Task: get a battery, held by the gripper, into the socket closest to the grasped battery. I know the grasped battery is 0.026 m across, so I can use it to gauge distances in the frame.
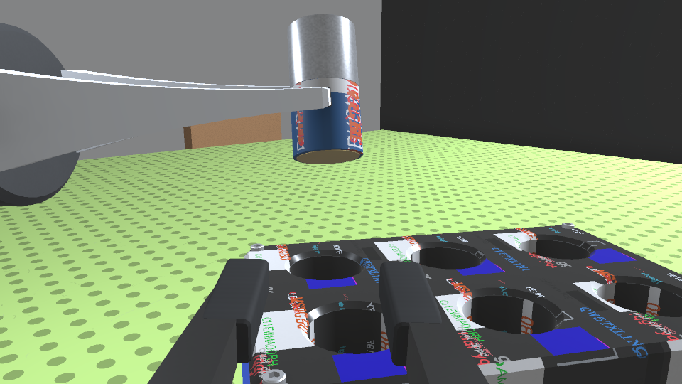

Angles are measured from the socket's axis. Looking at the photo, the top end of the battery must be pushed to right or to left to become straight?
right
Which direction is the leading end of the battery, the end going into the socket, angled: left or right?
right
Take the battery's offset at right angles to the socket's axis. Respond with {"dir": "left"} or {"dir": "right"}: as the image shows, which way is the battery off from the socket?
{"dir": "right"}
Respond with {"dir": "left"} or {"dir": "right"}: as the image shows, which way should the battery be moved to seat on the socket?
{"dir": "left"}
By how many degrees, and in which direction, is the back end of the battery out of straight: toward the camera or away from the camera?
21°, away from the camera
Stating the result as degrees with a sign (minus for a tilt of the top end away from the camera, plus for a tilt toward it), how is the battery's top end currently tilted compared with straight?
-21°
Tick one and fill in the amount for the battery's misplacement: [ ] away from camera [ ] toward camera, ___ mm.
Away from camera, 7 mm
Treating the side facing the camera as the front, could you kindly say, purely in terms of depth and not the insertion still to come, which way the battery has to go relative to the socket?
Toward the front
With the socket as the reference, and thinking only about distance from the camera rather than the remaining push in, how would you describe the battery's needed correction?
Closer to the camera
